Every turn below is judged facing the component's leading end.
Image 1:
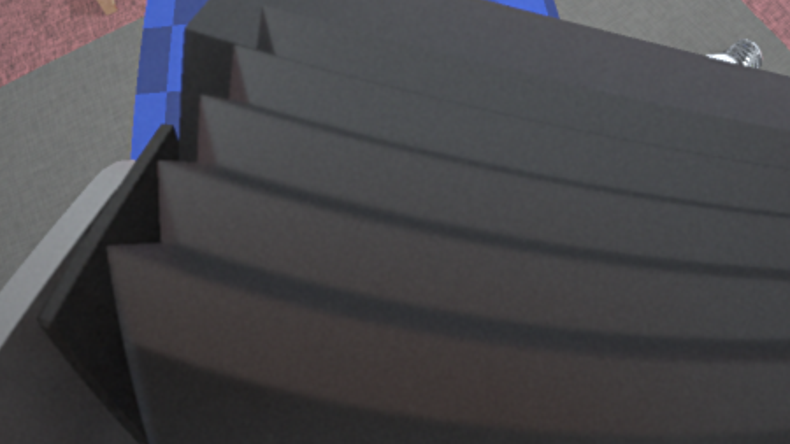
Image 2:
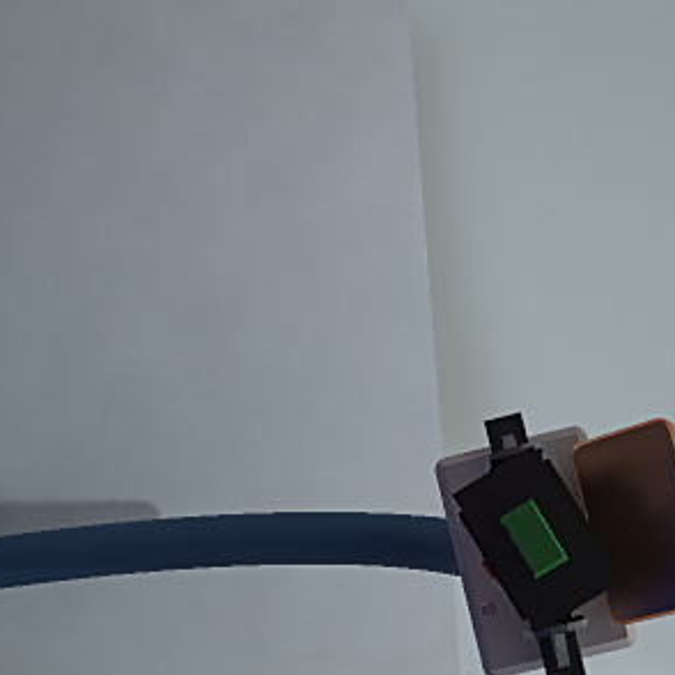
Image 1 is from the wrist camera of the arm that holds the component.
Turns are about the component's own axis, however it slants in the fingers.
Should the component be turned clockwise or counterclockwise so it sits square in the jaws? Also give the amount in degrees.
clockwise, 17.4°
